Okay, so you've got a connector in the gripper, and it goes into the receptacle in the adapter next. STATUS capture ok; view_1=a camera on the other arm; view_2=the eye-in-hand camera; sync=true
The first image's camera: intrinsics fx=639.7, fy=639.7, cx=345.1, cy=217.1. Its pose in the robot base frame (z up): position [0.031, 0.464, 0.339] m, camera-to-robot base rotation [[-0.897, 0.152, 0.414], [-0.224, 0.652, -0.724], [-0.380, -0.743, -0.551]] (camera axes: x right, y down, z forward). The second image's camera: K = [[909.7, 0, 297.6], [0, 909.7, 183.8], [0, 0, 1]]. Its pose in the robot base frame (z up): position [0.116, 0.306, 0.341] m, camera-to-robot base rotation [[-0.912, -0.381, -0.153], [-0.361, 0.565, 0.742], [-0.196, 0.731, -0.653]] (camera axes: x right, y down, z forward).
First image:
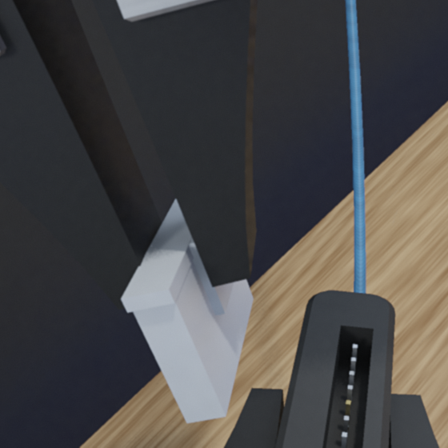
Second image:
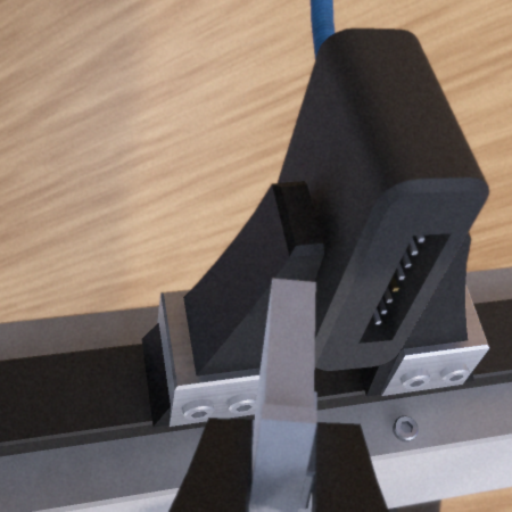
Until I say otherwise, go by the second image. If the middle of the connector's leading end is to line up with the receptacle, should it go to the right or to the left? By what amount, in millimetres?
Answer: right, 18 mm
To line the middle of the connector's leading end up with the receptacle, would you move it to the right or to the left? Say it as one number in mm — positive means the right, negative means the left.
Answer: 18
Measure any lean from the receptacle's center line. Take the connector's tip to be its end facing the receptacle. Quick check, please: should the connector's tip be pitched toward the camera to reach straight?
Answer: Yes
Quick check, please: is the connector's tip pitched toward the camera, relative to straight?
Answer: No
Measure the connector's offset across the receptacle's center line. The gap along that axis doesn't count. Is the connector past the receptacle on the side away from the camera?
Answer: No
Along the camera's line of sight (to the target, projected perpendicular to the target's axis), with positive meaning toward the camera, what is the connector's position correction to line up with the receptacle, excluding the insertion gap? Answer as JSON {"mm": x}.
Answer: {"mm": -7}
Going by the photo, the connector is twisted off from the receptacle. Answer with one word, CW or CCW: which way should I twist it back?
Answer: CW
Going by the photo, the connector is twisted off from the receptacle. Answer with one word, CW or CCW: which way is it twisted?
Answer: CCW
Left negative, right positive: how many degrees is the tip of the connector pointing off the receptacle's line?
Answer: 12.5°
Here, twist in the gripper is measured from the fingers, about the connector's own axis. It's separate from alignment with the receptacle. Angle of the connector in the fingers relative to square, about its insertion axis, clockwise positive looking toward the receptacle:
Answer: +4.3°
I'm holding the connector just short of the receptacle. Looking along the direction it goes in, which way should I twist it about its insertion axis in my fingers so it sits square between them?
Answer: Counterclockwise
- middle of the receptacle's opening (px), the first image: (349, 388)
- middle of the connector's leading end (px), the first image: (224, 355)
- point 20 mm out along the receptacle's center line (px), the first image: (356, 295)
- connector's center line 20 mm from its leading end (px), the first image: (178, 245)
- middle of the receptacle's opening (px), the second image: (401, 292)
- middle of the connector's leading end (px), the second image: (283, 345)
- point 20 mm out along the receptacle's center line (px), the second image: (447, 415)
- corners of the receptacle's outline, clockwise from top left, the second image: (413, 235), (451, 233), (392, 340), (358, 343)
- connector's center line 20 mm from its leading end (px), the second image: (277, 477)
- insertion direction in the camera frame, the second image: [-0.23, -0.75, 0.62]
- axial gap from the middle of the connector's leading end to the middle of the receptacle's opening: 6 mm
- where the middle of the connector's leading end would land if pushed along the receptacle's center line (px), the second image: (273, 307)
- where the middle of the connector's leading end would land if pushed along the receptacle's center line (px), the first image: (227, 382)
